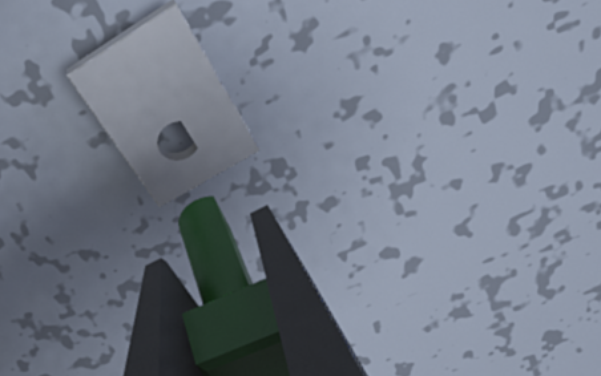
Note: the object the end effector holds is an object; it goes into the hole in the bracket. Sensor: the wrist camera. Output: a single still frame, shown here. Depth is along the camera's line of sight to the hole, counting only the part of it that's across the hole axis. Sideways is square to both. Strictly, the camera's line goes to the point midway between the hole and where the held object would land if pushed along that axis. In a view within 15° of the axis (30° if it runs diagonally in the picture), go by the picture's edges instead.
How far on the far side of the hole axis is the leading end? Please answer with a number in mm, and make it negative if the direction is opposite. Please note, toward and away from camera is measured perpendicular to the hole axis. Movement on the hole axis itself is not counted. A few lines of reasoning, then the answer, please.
Leading end at (207, 219), hole at (178, 141)
Gap along the axis ≈ 54.7 mm
Pushed straight in, it lands at (167, 107)
Its miss has a component of 35.7 px toward the camera
Scale that way ≈ 3.56 px/mm
Offset = 35.7 / 3.56 = 10.0 mm
Answer: -10.0
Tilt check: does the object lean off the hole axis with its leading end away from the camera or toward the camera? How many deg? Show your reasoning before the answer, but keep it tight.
If it were straight, the object would be seen about 33° from end-on
It's seen about 40° from end-on
Its back end leans 40 - 33 = 7° away from the camera, so its leading end points toward the camera
Answer: toward, 7°
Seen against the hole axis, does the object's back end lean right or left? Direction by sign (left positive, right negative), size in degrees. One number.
-1
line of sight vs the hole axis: 26°
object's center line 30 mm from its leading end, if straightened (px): (243, 324)
